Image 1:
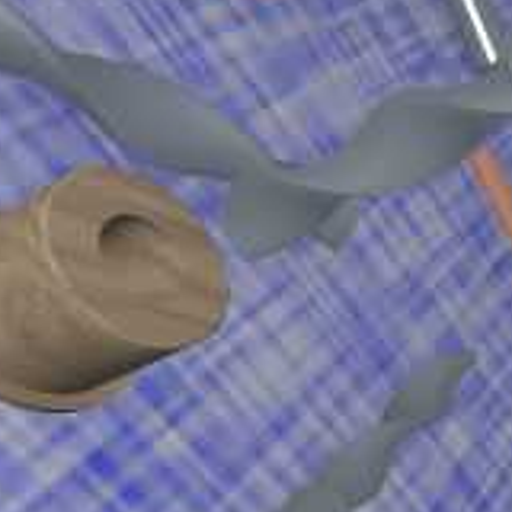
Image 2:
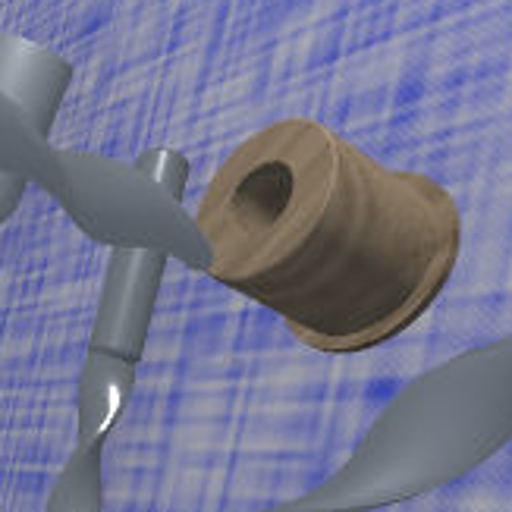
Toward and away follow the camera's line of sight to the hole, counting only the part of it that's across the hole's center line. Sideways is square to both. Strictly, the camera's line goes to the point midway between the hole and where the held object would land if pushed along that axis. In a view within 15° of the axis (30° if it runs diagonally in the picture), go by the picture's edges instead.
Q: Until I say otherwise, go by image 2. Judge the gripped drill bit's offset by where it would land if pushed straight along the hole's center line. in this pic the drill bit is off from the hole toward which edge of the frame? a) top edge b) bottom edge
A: b
